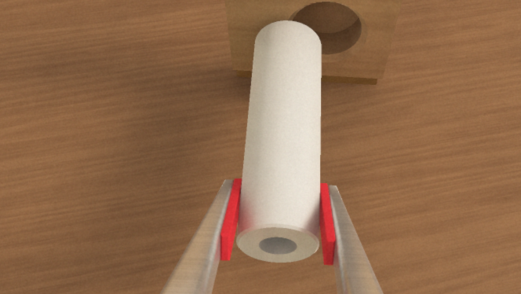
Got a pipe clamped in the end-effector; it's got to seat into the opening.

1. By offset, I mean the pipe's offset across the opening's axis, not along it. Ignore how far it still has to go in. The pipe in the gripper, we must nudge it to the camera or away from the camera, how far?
To the camera, 5.2 mm.

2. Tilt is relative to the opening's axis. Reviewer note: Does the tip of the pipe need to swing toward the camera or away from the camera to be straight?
The tip needs to swing 4° toward the camera.

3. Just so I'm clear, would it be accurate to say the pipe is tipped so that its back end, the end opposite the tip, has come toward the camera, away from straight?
Yes

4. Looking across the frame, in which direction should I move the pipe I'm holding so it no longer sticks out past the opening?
To the right.

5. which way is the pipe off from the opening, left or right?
left
